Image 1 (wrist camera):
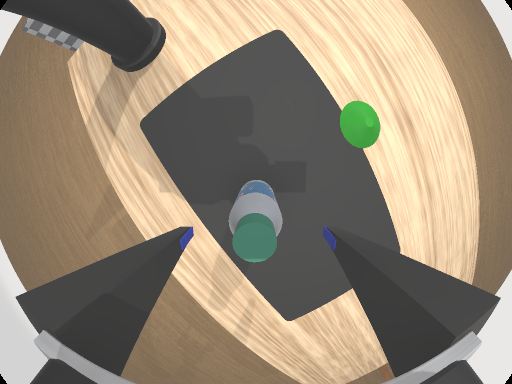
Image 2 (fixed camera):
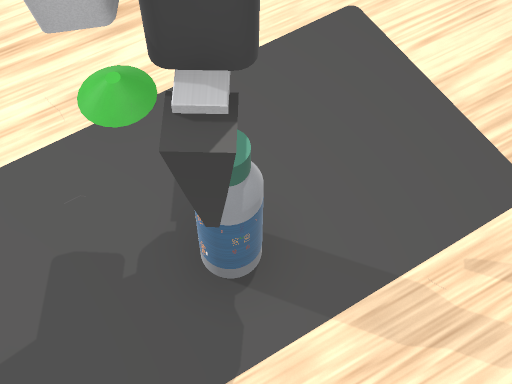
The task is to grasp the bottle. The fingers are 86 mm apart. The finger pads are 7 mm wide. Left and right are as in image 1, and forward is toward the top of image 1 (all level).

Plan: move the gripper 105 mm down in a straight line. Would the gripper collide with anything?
Yes
